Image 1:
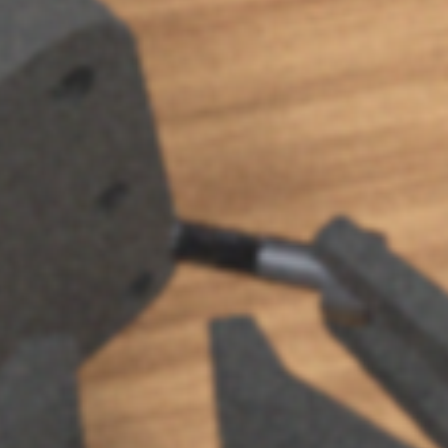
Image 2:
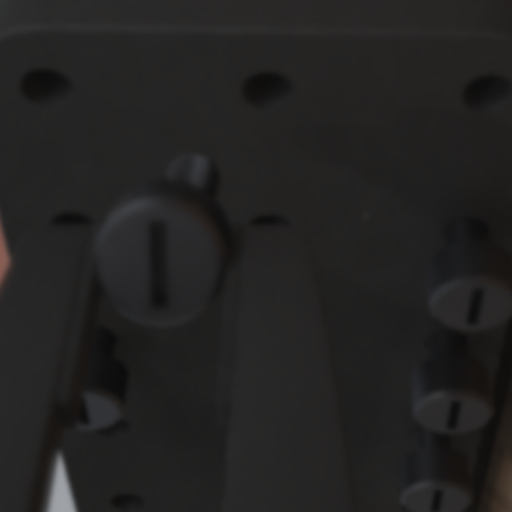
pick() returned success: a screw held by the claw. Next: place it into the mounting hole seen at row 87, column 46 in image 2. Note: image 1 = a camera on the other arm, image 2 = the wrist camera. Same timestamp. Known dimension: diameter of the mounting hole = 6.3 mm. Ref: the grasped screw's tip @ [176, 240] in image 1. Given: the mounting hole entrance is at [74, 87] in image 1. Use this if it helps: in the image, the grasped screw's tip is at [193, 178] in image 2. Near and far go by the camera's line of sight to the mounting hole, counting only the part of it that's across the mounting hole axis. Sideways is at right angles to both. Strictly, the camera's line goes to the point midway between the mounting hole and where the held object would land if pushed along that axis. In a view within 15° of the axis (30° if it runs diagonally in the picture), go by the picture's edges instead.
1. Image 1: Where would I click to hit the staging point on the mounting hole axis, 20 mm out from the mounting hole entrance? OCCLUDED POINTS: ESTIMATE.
[192, 198]
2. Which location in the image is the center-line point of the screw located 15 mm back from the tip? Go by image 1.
[299, 264]
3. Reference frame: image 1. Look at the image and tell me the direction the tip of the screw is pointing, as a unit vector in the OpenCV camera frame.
[-0.96, -0.17, 0.21]
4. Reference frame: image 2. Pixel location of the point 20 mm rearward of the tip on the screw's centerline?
[166, 245]
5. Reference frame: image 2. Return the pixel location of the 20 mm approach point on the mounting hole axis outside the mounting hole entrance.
[9, 225]
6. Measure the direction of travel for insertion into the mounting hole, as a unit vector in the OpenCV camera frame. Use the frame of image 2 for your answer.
[0.00, -0.64, 0.77]
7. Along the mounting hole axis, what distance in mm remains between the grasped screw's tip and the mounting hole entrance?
14 mm
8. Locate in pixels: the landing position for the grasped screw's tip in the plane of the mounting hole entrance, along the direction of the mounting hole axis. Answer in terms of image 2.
[204, 87]
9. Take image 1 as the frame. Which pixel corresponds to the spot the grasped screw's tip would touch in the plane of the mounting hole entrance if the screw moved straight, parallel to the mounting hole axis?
[103, 169]
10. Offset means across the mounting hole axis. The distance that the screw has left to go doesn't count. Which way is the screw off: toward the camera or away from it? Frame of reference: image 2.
Toward the camera, 5 mm.
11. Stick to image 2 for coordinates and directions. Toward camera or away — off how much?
5 mm toward the camera.
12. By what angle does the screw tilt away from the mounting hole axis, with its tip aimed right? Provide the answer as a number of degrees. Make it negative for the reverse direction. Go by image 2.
+8
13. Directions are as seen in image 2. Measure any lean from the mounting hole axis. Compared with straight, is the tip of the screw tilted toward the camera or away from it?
The tip is tilted 32° away from the camera.
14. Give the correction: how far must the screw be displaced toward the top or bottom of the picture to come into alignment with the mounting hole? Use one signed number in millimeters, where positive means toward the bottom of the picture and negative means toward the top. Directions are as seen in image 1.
-5 mm
